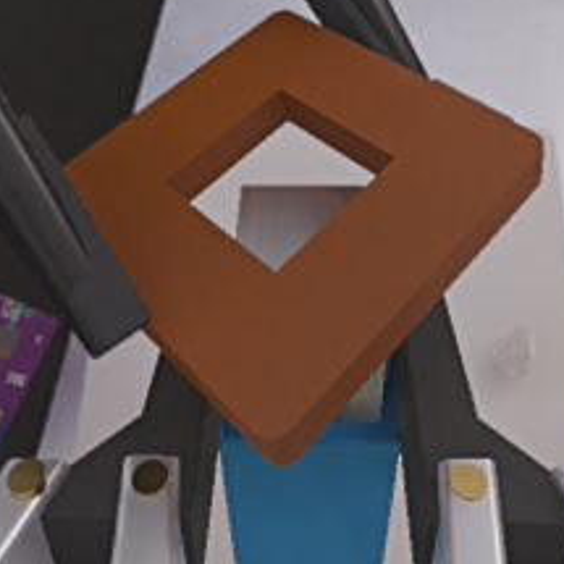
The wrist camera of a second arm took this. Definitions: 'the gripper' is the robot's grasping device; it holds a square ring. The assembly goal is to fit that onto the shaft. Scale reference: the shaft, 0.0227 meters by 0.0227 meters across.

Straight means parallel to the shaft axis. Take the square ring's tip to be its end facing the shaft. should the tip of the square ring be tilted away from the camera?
no
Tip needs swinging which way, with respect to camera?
Toward the camera.
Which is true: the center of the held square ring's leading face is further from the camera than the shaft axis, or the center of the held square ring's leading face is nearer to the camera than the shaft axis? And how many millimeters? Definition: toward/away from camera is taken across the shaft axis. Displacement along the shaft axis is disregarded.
2 mm further
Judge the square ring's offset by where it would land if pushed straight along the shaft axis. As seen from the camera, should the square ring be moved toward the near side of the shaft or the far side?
near
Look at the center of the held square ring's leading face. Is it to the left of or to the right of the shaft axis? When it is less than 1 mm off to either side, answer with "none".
left
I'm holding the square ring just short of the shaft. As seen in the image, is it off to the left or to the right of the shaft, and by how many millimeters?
To the left, 3 mm
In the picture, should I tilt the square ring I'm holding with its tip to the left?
Yes
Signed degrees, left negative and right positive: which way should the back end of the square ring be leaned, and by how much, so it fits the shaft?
+9°
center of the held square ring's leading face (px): (286, 202)
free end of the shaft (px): (310, 240)
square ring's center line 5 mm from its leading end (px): (281, 180)
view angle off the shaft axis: 40 deg
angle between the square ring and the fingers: 55 deg
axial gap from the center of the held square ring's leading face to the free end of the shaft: 6 mm
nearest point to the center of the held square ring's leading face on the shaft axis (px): (310, 212)
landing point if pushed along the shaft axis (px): (287, 229)
